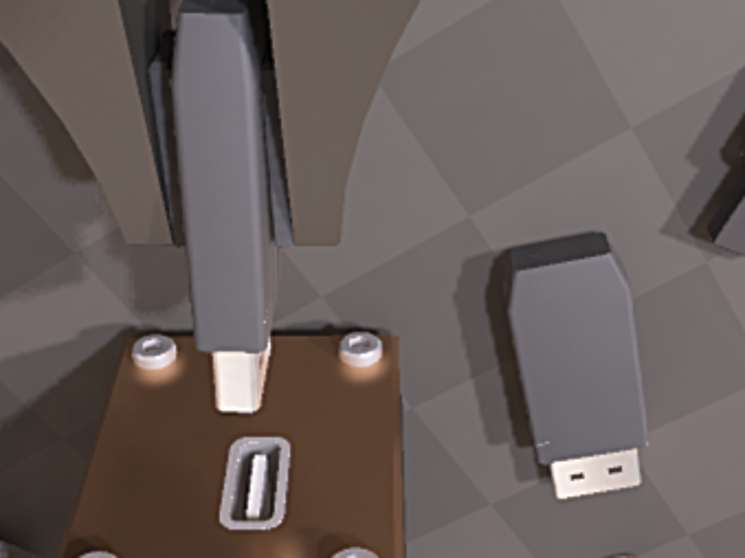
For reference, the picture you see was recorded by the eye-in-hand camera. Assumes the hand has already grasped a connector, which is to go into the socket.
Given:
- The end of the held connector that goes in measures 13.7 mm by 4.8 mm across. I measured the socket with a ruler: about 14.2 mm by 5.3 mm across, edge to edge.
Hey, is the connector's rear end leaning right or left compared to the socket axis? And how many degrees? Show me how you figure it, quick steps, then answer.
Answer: Tip at [244, 375]
30 mm back along its center line: [229, 134]
If it were straight, that would be at [218, 137]
The difference has a component of 11.4 px right
At about 10.12 px/mm, that's 11.4 / 10.12 = 1.1 mm
Its rear end leans asin(1.1 / 30) = 2° that way, so its tip points left
So: right, 2 deg
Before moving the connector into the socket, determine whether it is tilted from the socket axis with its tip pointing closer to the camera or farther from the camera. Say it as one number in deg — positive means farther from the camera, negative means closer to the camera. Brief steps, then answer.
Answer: Tip at [244, 375]
30 mm back along its center line: [229, 134]
If it were straight, that would be at [218, 137]
The difference has a component of 2.3 px farther from the camera
At about 4.43 px/mm, that's 2.3 / 4.43 = 0.5 mm
Its rear end leans asin(0.5 / 30) = 1° that way, so its tip points closer to the camera
So: -1
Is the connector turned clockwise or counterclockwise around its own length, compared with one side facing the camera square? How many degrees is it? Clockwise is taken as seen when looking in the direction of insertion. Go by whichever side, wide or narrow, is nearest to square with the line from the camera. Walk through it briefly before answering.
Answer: Across its tip, its midline runs from [223, 375] to [265, 376]
Square to the camera, that would run from [223, 377] to [265, 374]
So it's rolled about 9° clockwise
So: clockwise, 9 deg
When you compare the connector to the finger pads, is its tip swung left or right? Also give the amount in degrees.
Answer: left, 2 deg
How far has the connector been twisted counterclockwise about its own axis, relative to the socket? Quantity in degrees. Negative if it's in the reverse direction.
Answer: -1
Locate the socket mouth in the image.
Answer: [256, 481]
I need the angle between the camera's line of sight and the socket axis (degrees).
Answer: 47 deg
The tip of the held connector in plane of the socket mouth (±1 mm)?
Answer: no
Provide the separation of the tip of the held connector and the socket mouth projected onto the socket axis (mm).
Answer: 16.5 mm
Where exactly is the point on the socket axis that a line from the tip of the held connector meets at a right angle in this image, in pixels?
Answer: [244, 375]
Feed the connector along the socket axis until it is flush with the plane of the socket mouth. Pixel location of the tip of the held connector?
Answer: [256, 480]
